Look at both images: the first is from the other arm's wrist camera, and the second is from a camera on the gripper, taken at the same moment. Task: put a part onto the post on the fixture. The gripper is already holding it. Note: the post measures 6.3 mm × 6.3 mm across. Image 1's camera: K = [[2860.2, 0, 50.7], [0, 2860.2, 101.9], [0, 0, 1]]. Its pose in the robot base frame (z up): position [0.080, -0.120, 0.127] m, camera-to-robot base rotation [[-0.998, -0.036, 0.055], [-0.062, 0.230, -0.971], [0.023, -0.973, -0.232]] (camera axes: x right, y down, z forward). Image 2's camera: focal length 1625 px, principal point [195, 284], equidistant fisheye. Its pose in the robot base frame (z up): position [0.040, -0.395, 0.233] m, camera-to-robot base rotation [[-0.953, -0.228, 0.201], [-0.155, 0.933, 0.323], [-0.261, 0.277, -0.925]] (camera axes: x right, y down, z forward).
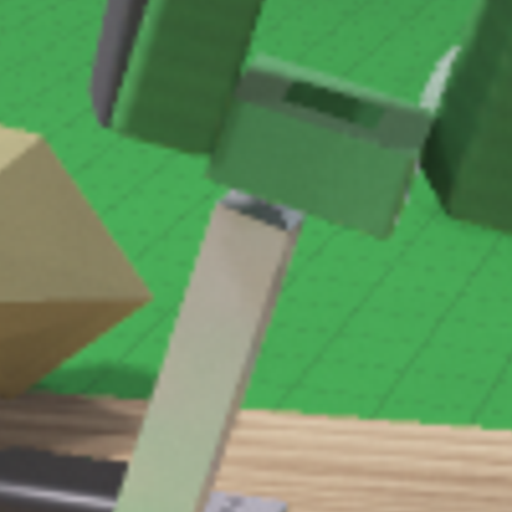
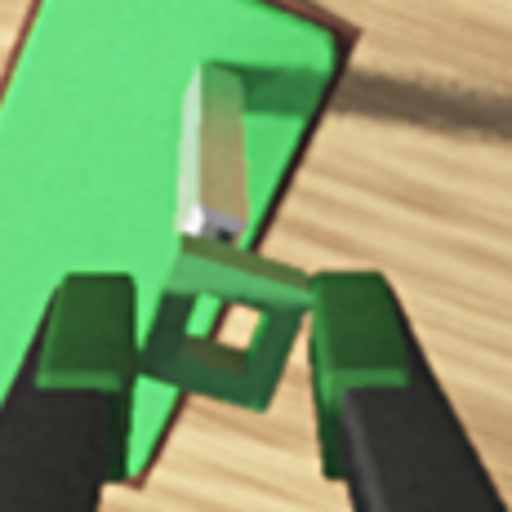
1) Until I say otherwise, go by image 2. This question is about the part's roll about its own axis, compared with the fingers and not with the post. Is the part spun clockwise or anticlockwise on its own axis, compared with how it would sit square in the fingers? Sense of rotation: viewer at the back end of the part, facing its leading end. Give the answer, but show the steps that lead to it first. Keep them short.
Across its leading end, its midline runs from [158, 289] to [289, 330]
Square in the fingers, that would run from [155, 309] to [292, 309]
So it's rolled about 19° clockwise
Answer: Clockwise

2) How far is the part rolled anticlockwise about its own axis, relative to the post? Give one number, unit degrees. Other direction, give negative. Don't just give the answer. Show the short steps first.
Across its leading end, its midline runs from [158, 289] to [289, 330]
Matched to the post, that would run from [160, 283] to [286, 335]
So it's rolled about 5° anticlockwise
Answer: 5

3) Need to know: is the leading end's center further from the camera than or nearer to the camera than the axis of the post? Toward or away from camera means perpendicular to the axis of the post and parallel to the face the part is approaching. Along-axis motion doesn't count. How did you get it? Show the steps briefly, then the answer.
Image 2: leading end at [224, 309], post at [212, 241]
Image 1: leading end at [309, 185], post at [266, 194]
Let g be the gap along the axis, d the offset away from image 2's camera, and s the offset to the right in image 2
s ≈ 1.3 mm
In image 2 it looks 7.4 mm out along the axis: 0.37 g + 0.93 d - 0.01 s = 7.4
In image 1 it looks 1.7 mm out along the axis: 0.95 g - 0.3 d + 0.08 s = 1.7
Solving: g = 3.7 mm, d = 6.5 mm
Answer: Further
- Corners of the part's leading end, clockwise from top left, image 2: [180, 227], [312, 270], [266, 388], [137, 348]
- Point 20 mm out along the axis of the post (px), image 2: [211, 317]
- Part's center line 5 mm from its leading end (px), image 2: [223, 328]
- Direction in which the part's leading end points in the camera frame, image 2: [0.03, -0.38, 0.93]
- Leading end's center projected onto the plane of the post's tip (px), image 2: [223, 296]
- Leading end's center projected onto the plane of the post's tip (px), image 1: [294, 229]
